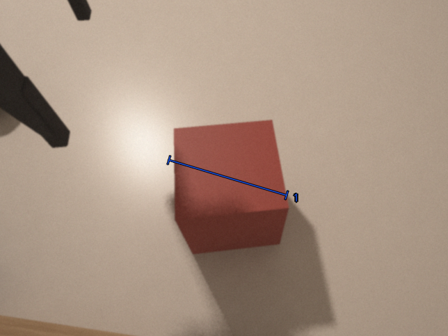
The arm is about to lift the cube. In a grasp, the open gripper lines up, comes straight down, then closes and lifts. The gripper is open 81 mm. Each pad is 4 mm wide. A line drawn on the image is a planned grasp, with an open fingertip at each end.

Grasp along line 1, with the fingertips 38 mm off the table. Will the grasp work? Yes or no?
Yes
